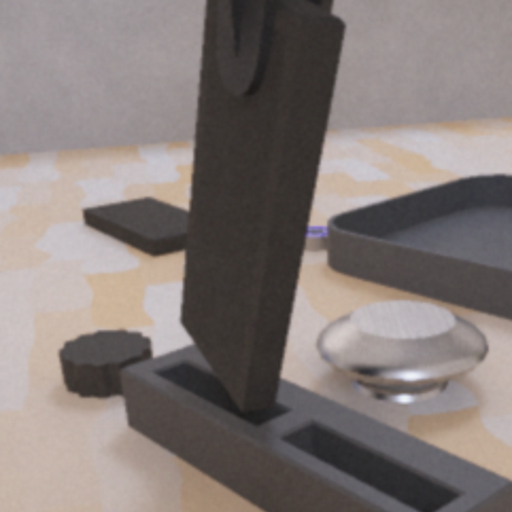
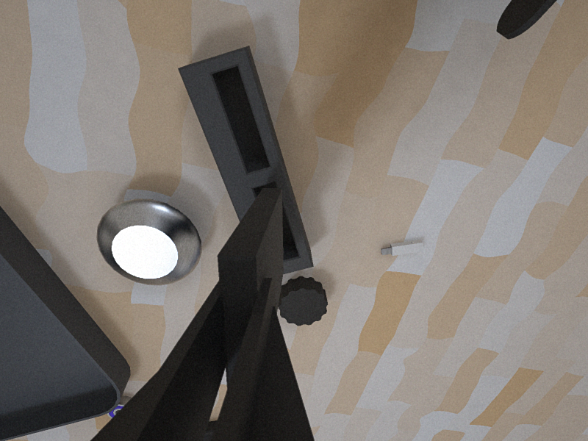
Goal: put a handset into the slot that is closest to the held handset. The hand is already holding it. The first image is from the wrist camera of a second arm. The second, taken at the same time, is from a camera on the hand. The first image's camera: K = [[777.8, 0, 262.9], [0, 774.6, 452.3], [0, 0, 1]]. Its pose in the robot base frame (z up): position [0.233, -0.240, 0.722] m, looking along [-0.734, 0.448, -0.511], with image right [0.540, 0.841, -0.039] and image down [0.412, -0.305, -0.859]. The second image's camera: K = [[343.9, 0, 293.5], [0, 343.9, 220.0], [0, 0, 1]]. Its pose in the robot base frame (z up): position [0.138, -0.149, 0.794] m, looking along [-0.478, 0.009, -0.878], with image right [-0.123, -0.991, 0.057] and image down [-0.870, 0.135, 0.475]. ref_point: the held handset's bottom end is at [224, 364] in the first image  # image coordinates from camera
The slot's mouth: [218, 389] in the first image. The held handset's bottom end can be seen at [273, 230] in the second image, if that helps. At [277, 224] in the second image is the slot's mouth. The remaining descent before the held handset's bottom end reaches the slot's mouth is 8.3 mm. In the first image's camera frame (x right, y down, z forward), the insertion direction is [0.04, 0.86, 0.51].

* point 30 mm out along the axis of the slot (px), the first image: [211, 297]
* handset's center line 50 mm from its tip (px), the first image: [244, 208]
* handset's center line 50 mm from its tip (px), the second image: [262, 266]
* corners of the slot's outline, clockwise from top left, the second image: [253, 188], [275, 182], [299, 257], [279, 262]
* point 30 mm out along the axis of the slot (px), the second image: [278, 253]
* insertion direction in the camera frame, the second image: [-0.06, -0.47, 0.88]
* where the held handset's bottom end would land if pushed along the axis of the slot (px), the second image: [273, 223]
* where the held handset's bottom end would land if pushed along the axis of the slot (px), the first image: [225, 389]
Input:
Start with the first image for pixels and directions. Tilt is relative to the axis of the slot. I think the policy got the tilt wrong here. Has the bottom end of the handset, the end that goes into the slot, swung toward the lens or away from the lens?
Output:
away
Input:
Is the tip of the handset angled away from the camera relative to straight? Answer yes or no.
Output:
yes
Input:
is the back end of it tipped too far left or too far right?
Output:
right
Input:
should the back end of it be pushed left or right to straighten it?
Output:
left
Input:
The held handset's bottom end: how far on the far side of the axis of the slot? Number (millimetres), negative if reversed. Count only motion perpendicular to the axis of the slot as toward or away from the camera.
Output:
0.1
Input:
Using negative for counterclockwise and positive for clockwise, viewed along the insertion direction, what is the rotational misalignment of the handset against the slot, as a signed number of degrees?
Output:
+15°
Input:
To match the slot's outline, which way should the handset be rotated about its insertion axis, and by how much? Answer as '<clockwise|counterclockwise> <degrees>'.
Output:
counterclockwise 15
